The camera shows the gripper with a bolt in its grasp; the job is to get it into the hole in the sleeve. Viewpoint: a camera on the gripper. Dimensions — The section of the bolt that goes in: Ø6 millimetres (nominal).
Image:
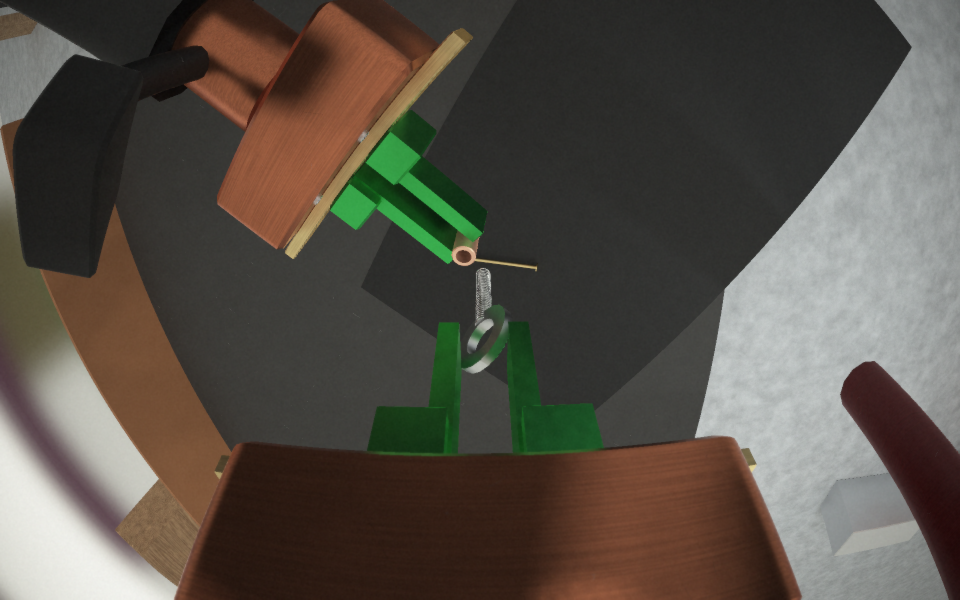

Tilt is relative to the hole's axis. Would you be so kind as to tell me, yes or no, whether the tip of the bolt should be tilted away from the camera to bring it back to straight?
No

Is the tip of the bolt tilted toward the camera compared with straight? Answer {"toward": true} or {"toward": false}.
{"toward": false}

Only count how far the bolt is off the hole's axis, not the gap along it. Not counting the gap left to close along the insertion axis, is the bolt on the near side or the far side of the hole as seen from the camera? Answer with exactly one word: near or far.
far

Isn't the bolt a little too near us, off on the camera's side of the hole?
No

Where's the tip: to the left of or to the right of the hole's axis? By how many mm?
9.1 mm right

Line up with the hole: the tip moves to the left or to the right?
Left
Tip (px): (483, 273)
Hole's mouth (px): (463, 256)
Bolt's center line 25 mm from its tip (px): (483, 308)
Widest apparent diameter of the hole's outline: 16 px
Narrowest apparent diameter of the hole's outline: 13 px
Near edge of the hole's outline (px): (464, 250)
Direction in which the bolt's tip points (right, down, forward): [0.00, -0.55, 0.84]
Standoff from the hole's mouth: 2.8 mm
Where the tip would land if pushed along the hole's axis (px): (483, 269)
